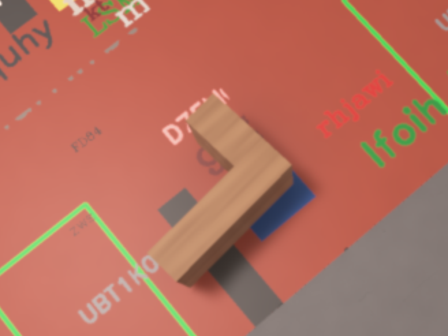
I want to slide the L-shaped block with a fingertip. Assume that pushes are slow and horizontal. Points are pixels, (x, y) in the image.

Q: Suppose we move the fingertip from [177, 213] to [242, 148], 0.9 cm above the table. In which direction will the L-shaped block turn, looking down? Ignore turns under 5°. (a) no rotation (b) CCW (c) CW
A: c
